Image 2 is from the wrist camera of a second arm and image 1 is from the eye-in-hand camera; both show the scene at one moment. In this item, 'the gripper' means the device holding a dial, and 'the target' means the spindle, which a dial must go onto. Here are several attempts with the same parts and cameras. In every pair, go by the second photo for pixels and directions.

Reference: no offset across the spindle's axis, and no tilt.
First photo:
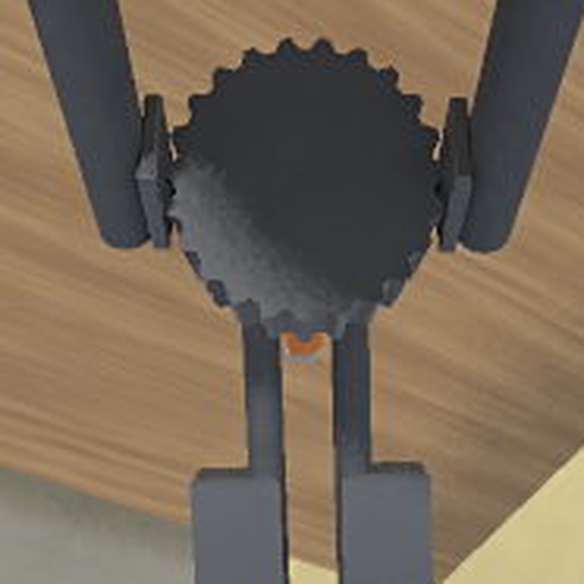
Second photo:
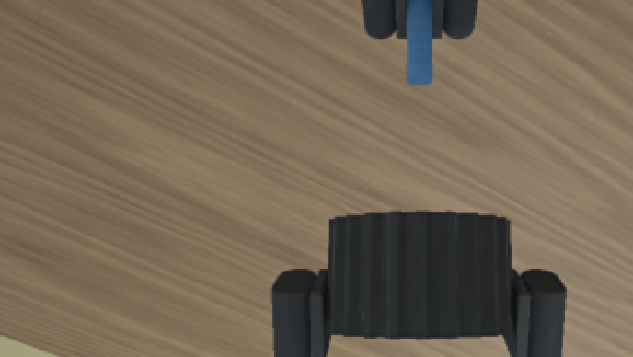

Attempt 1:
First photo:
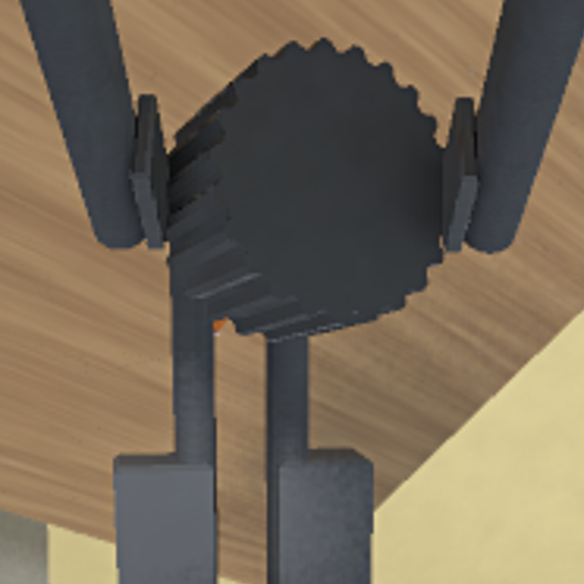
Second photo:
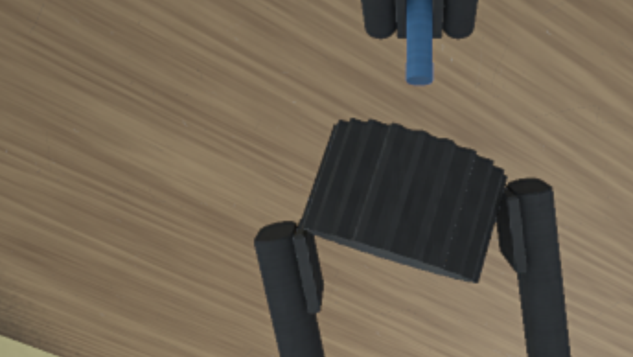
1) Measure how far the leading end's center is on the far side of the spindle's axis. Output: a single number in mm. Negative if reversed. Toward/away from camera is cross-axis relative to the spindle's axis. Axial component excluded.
-2.5
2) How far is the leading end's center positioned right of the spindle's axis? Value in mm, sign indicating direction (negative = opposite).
0.1
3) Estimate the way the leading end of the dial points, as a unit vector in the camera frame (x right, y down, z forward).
[0.29, -0.94, 0.19]
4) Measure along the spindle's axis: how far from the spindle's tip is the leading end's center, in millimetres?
15.5 mm

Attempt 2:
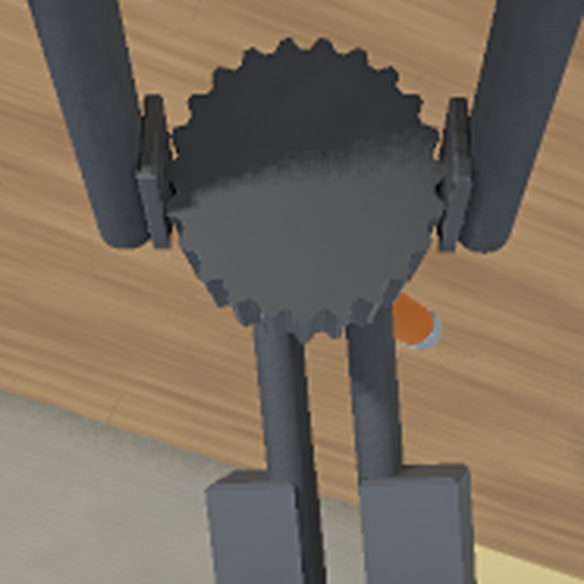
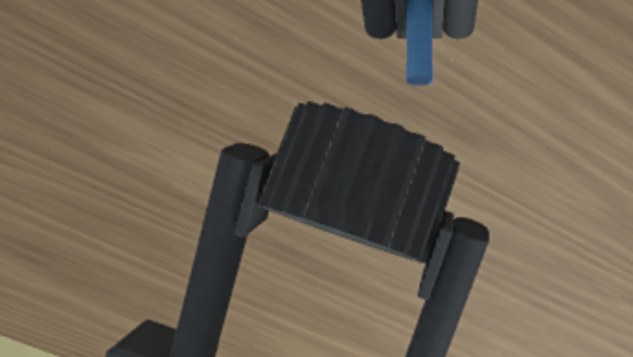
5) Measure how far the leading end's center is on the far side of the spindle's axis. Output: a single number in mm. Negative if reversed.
1.3
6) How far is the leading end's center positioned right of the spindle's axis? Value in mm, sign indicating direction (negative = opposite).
-8.0
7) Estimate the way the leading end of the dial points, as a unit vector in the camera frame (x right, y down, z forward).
[0.32, -0.93, 0.17]
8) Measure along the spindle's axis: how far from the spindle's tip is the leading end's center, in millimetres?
11.5 mm

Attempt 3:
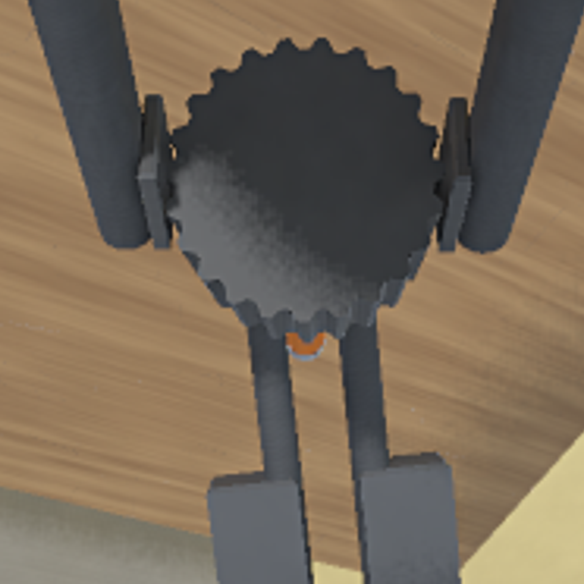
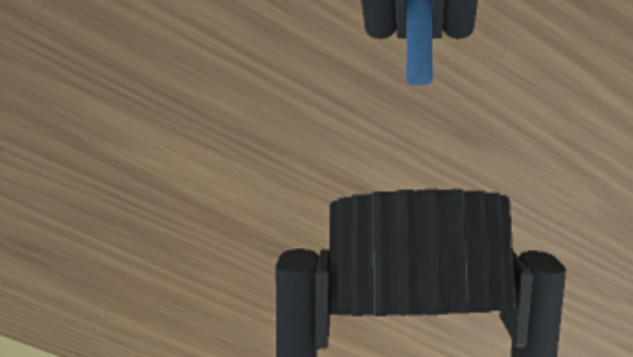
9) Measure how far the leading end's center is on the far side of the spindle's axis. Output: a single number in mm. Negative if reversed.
0.0
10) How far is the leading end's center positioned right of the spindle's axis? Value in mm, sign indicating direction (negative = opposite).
0.1
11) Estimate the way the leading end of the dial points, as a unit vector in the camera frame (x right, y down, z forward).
[-0.03, -0.98, 0.18]
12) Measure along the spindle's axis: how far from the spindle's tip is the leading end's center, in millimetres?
24.3 mm

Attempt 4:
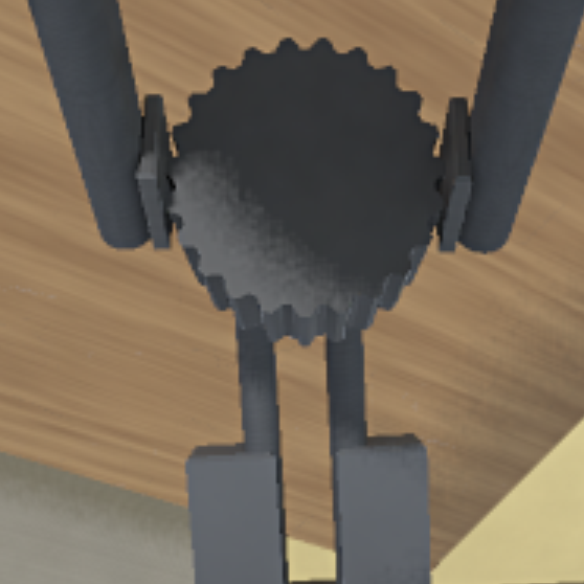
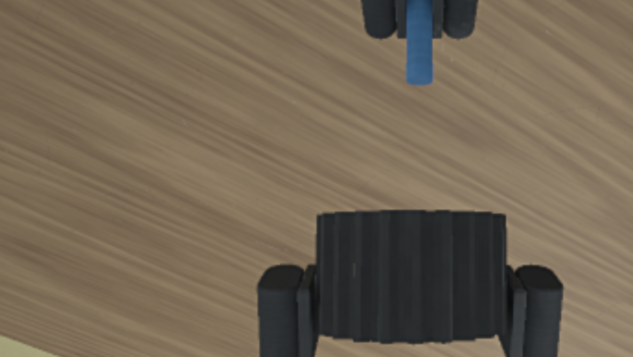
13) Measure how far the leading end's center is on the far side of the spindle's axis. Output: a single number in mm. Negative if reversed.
-4.7
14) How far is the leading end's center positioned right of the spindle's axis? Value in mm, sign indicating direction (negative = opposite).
-1.5
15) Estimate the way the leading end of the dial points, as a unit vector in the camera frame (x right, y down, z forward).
[0.00, -0.99, 0.12]
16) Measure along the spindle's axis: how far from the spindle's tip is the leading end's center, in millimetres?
27.2 mm
